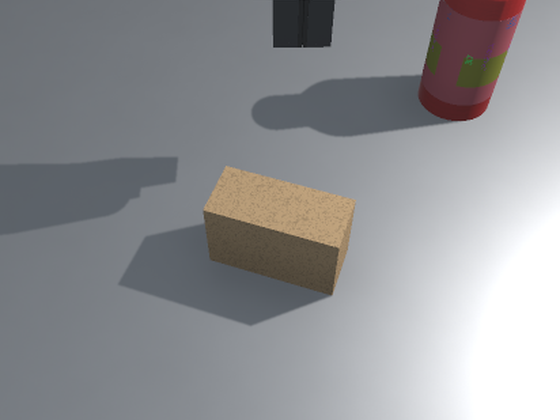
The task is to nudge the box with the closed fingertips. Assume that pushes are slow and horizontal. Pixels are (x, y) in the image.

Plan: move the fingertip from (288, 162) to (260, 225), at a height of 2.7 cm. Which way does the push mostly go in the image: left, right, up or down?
down

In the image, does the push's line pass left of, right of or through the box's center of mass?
Left of it

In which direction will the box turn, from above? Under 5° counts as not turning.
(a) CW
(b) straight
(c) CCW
c
